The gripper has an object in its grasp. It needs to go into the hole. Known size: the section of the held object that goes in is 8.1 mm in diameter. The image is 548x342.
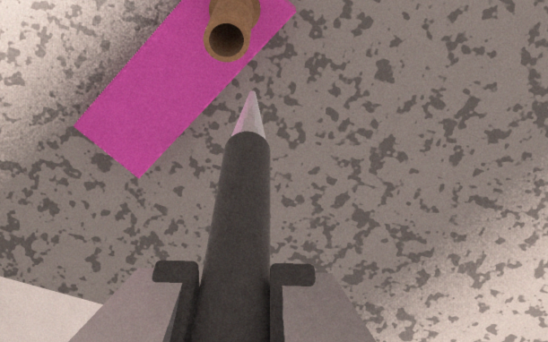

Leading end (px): [252, 93]
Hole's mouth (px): [226, 40]
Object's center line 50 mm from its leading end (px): [244, 184]
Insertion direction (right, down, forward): [0.07, -0.31, 0.95]
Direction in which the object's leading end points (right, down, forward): [0.07, -0.30, 0.95]

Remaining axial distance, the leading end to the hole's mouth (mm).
Hard to tell when looking along the axis: about 0 to 5 mm. A side view would help.
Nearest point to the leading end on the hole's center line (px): [226, 40]
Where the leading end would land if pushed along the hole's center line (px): [252, 93]

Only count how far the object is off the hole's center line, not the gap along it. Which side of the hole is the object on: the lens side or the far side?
the far side

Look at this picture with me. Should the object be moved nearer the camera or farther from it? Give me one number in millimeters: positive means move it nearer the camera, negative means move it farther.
+12.5 mm

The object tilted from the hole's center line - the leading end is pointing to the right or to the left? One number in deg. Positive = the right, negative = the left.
0

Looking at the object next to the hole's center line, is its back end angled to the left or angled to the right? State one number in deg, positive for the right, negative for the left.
0

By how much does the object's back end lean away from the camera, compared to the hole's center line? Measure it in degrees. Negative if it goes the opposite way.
-1

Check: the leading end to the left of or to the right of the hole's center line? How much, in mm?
Right, 8.5 mm

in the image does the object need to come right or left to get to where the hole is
left
